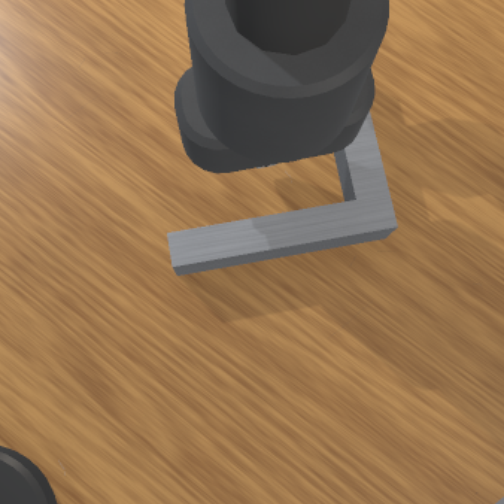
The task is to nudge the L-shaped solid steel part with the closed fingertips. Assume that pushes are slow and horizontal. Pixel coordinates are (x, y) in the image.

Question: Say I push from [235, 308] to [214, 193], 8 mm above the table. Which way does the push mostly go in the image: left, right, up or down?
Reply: up

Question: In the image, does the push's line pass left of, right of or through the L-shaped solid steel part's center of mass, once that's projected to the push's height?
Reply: Left of it

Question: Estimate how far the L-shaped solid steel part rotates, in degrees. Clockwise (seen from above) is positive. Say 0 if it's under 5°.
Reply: 30
